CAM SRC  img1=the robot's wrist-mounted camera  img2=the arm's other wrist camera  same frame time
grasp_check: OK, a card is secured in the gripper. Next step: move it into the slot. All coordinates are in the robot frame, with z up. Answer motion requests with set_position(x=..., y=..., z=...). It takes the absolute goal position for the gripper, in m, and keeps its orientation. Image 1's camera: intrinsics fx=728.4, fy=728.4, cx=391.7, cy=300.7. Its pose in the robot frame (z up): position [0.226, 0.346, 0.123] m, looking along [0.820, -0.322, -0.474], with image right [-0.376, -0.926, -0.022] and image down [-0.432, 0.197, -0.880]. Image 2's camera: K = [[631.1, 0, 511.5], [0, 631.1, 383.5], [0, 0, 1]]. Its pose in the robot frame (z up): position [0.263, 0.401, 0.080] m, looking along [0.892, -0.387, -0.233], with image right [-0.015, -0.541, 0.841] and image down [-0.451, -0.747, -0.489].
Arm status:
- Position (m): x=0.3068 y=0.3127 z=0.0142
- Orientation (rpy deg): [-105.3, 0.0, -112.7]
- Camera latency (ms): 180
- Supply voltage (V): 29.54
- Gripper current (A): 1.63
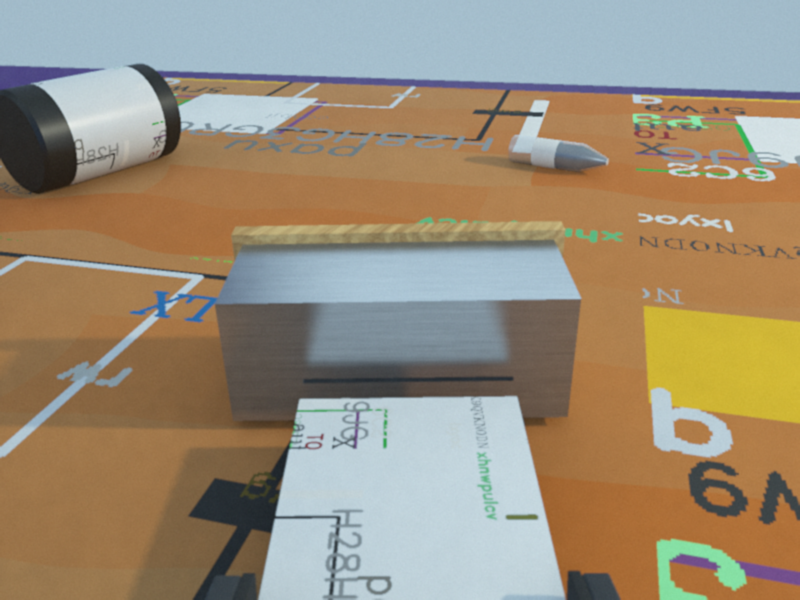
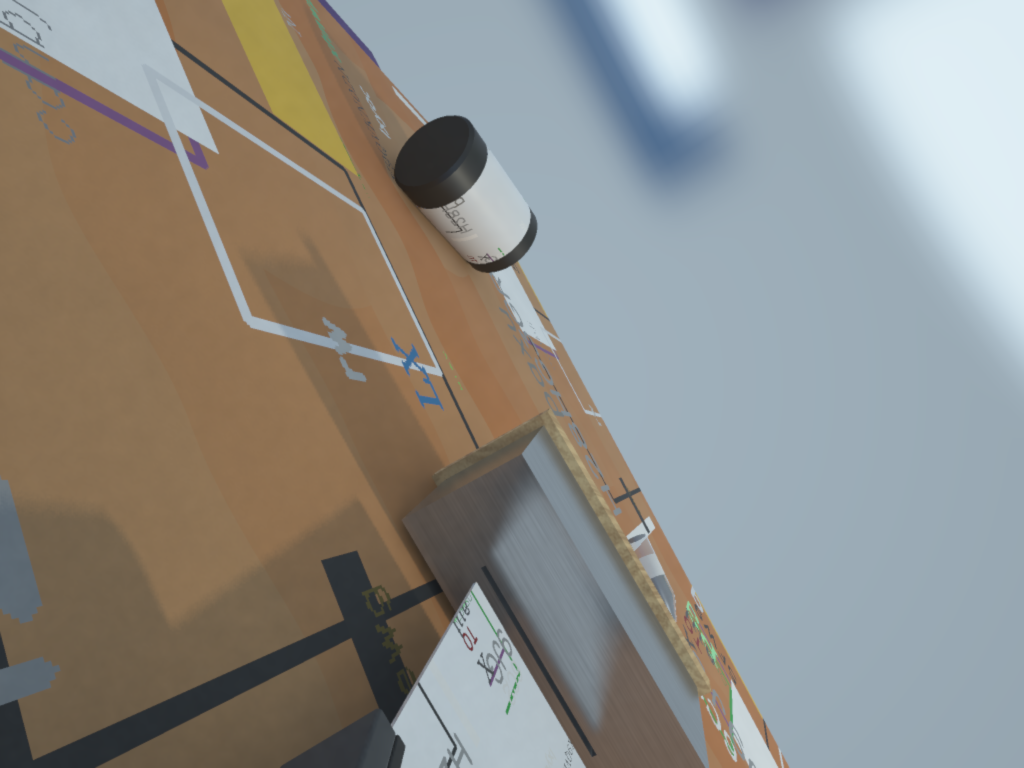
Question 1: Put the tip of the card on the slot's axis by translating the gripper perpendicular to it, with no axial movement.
set_position(x=0.3068, y=0.3127, z=0.0142)
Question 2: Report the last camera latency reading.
180 ms
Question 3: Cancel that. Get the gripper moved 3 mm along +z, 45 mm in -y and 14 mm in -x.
set_position(x=0.2928, y=0.2677, z=0.0172)
